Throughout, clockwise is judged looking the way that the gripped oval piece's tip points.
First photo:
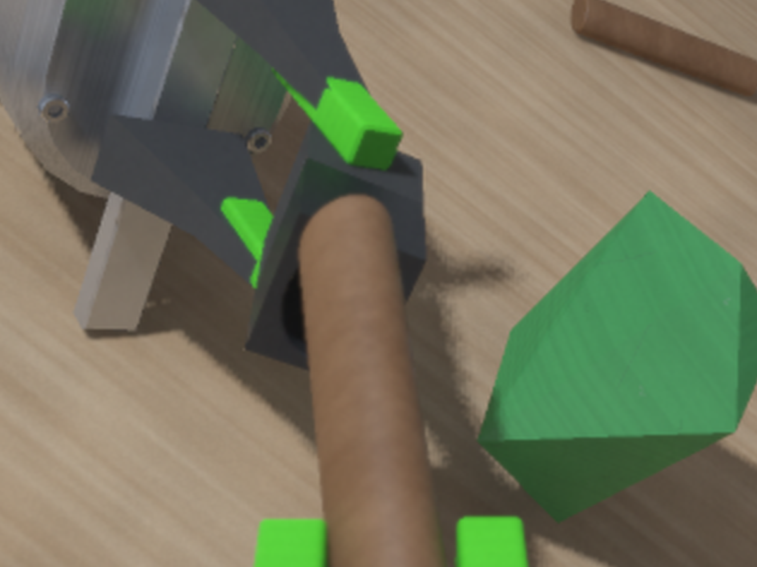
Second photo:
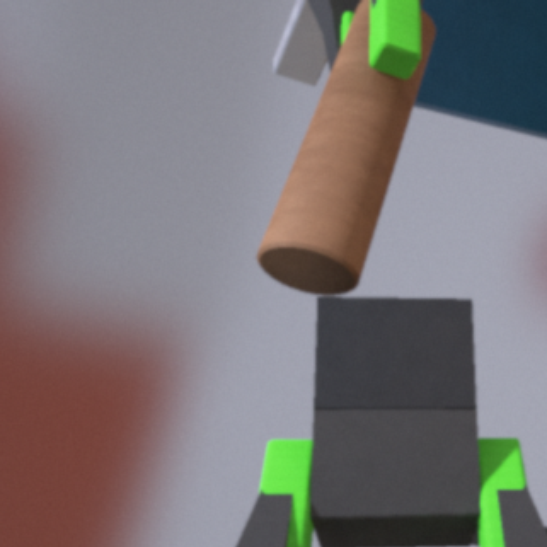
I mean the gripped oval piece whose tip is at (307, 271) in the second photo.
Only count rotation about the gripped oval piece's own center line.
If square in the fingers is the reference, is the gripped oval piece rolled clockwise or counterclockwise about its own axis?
Clockwise
